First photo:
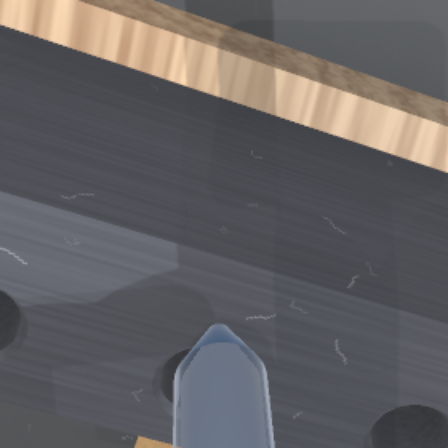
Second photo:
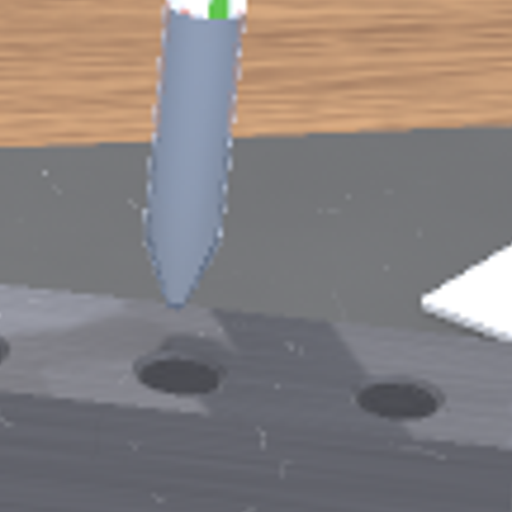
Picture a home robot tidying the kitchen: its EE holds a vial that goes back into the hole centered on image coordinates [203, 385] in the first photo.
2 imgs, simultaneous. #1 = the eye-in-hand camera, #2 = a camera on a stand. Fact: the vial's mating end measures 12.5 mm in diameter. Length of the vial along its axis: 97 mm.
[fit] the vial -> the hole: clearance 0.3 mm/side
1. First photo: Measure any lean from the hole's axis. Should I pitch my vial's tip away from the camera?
No.
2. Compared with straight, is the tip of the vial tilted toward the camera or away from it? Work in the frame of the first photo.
The tip is tilted 5° away from the camera.
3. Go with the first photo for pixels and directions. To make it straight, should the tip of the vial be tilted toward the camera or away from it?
The tip should be tilted 5° toward the camera.
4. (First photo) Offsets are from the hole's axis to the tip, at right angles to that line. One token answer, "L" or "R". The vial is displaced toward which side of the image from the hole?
R
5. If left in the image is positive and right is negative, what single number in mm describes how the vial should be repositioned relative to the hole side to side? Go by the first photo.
+1.9 mm
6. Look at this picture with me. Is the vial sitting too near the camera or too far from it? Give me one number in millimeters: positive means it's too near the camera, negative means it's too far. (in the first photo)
+13.8 mm
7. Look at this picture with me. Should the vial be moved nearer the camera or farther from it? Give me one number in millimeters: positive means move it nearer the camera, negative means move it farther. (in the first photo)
-13.8 mm
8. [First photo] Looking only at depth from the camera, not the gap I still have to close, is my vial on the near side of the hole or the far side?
It's on the near side.
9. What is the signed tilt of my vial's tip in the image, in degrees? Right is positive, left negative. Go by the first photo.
-3°
